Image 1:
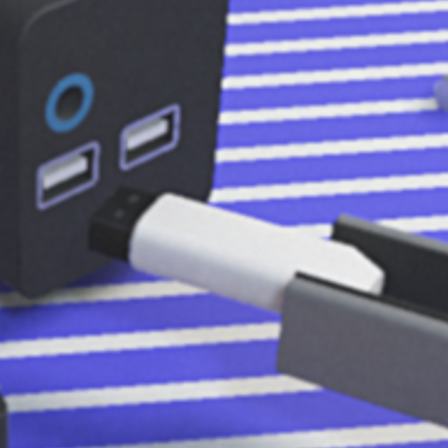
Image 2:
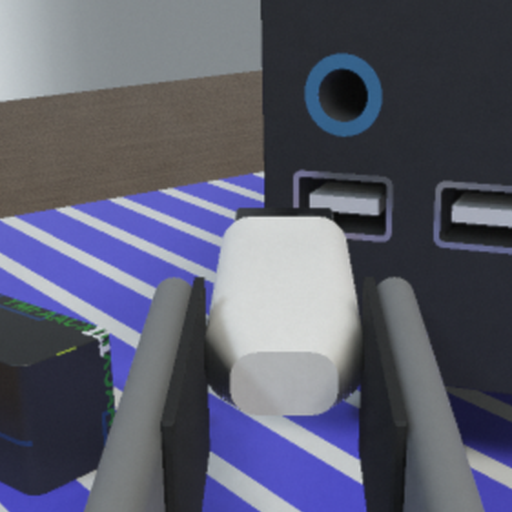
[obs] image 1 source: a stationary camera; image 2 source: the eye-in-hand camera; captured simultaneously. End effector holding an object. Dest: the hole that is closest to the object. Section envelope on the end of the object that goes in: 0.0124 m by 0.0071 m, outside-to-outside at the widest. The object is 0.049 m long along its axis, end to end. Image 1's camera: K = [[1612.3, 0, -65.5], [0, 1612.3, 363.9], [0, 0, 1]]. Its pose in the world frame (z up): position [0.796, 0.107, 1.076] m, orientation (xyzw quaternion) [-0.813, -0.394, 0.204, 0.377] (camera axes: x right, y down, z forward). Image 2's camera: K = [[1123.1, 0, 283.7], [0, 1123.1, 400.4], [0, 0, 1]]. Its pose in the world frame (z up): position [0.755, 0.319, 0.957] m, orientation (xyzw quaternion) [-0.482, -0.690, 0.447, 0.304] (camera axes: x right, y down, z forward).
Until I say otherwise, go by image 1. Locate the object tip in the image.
(104, 217)
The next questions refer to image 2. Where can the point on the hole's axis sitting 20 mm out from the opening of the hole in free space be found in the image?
(292, 245)
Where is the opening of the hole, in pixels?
(342, 206)
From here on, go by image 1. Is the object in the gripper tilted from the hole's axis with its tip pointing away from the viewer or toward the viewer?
Toward
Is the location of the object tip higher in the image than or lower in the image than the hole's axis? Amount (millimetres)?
2.8 mm lower
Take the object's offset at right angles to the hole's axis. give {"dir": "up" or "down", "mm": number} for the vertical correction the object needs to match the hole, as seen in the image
{"dir": "up", "mm": 2.8}
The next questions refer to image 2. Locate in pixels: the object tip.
(284, 234)
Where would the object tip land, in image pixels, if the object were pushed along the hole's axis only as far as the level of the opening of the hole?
(318, 208)
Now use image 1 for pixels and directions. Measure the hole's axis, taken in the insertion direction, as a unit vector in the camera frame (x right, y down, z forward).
[-0.61, -0.49, 0.63]
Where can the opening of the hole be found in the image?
(67, 175)
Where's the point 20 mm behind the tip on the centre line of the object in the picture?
(208, 248)
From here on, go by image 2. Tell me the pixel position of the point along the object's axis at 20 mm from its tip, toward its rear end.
(284, 283)
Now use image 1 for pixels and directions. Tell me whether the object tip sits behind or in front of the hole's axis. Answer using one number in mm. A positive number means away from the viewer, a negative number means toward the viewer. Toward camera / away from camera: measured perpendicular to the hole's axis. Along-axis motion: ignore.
-2.1
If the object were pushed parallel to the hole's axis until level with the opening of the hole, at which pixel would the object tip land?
(53, 184)
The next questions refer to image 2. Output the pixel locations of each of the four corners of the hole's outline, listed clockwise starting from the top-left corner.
(298, 176), (387, 182), (385, 236), (298, 228)
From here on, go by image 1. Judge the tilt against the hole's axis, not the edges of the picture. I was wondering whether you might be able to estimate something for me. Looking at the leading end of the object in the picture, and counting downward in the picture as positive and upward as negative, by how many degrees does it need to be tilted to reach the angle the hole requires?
-14°
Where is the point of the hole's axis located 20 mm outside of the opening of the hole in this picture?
(143, 222)
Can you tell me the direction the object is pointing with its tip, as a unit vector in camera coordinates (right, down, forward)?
[-0.85, -0.31, 0.43]
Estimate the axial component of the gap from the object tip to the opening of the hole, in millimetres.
13.7
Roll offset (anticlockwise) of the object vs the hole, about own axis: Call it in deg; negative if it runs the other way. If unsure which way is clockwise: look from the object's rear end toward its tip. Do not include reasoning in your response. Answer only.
-1
